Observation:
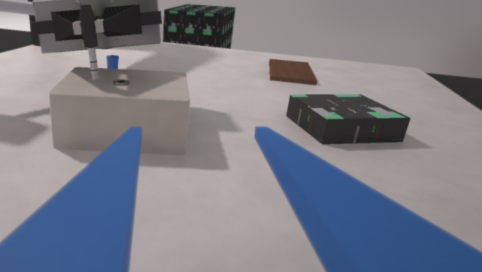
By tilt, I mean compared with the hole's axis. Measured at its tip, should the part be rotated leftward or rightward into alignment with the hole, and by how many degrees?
Leftward, 6.5°

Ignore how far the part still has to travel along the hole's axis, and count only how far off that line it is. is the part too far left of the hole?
yes
